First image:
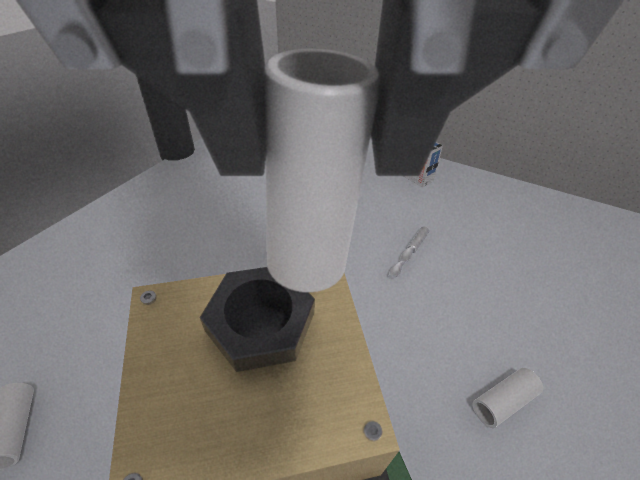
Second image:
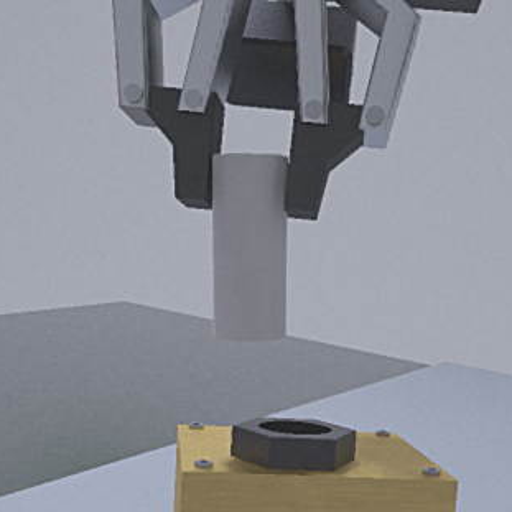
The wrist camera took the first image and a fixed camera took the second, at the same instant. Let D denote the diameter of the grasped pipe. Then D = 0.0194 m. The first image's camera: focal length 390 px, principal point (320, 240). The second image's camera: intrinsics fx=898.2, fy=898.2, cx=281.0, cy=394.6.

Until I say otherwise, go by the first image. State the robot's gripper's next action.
Swing the grasped pipe's back end 3.4° left and 5.1° toward the camera, pivoting on its tip. Shift the grasped pipe 13.6 mm left and 2.8 mm away from the camera. Then guide it straight in.
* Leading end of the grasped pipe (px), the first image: (306, 261)
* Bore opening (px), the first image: (258, 307)
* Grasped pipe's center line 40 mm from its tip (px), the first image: (320, 106)
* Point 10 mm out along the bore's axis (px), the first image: (255, 287)
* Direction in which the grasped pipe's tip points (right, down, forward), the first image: [-0.09, 0.73, 0.68]
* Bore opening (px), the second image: (295, 427)
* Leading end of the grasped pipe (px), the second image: (249, 335)
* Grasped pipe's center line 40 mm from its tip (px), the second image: (249, 181)
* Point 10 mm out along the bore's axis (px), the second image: (297, 390)
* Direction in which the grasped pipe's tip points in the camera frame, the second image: [-0.01, 0.97, 0.23]
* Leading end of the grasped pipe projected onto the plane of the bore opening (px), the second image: (244, 422)
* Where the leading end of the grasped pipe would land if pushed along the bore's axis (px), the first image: (305, 311)
